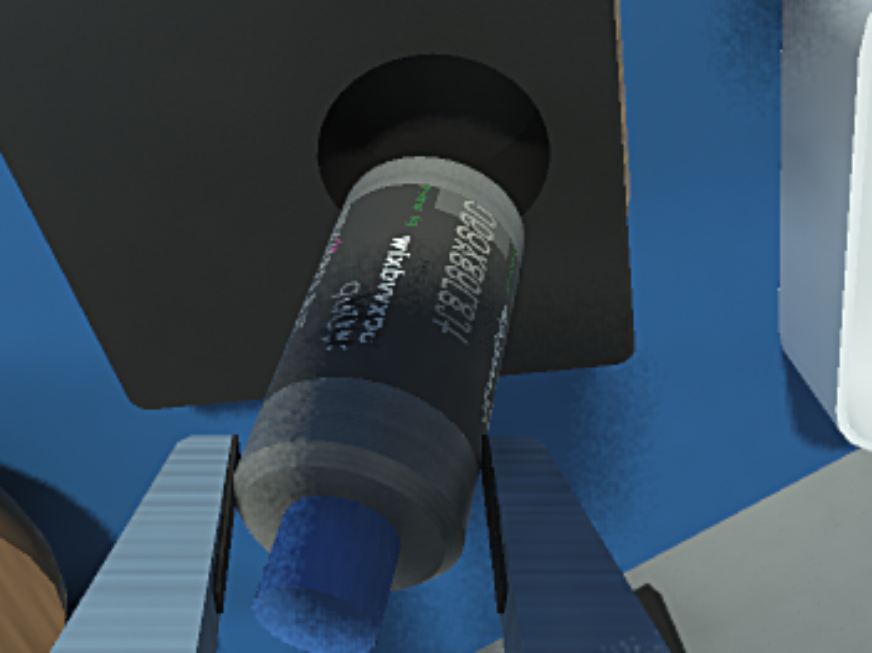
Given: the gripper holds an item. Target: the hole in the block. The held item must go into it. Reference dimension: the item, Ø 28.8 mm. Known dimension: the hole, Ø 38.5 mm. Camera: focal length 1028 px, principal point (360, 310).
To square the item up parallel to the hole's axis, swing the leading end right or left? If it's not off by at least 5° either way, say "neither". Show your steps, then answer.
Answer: Leading end at (434, 225)
50 mm back along its center line: (358, 476)
If it were straight, that would be at (424, 472)
The difference has a component of 66.2 px left
At about 8.15 px/mm, that's 66.2 / 8.15 = 8.1 mm
Its tail end leans asin(8.1 / 50) = 9° that way, so its leading end points right
Answer: left
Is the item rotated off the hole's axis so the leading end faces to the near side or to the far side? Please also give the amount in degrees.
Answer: near side, 3°
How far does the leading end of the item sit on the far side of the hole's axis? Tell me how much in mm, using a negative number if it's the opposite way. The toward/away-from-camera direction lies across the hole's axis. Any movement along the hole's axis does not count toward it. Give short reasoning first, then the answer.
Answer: Leading end at (434, 225), hole at (432, 159)
Gap along the axis ≈ 13.9 mm
Pushed straight in, it lands at (436, 175)
Its miss has a component of 15.5 px to the far side
Scale that way ≈ 5.04 px/mm
Offset = 15.5 / 5.04 = 3.1 mm
Answer: 3.1
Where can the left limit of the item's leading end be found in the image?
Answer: (358, 214)
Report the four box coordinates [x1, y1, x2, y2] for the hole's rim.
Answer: [318, 54, 549, 251]
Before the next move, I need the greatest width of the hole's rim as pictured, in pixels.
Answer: 232 px
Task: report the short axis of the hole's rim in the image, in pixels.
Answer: 196 px
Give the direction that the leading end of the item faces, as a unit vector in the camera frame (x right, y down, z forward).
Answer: [0.24, -0.68, 0.69]
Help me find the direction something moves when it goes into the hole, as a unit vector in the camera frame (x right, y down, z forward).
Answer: [0.08, -0.66, 0.75]
